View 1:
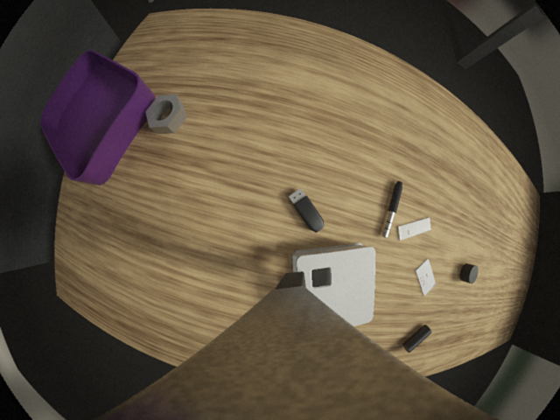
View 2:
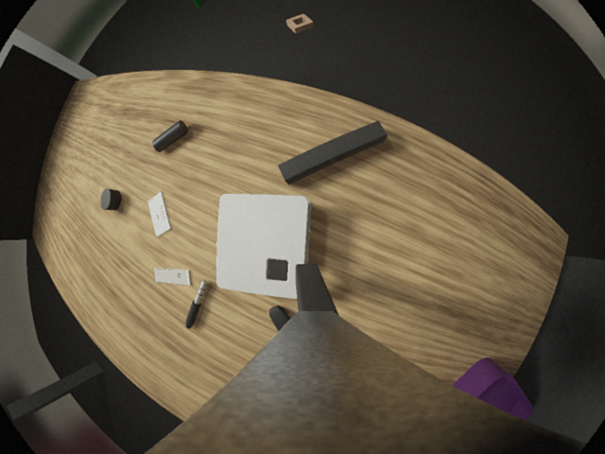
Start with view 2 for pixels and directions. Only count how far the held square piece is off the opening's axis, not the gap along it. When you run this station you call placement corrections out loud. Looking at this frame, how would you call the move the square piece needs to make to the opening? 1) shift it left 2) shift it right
1

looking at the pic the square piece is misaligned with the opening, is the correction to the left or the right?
to the left

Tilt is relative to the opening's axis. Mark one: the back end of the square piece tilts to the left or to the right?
right

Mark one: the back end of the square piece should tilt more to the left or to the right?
left

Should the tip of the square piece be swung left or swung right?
It should be swung right.

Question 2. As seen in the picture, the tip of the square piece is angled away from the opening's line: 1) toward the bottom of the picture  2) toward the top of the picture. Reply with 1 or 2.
2

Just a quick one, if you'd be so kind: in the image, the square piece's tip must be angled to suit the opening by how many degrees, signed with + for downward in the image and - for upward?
+9°

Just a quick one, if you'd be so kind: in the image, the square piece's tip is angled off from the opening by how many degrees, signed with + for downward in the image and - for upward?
-9°

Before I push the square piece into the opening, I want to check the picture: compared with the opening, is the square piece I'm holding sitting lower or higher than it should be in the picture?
lower

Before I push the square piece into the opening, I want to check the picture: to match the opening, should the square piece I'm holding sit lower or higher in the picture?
higher
